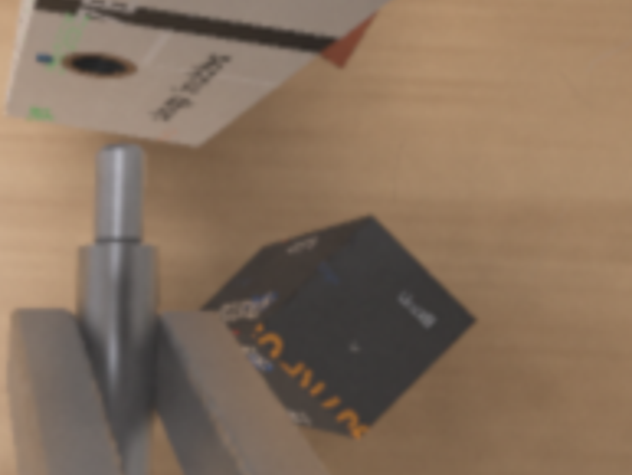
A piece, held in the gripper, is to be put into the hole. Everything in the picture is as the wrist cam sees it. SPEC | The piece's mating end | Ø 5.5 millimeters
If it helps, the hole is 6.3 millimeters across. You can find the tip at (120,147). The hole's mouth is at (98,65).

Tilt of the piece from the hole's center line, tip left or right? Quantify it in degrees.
left, 8 degrees

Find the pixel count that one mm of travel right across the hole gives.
9.2

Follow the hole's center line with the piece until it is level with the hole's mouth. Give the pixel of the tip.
(132,70)

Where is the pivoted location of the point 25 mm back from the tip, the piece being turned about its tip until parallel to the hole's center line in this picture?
(83,371)

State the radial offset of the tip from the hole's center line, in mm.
3.8 mm
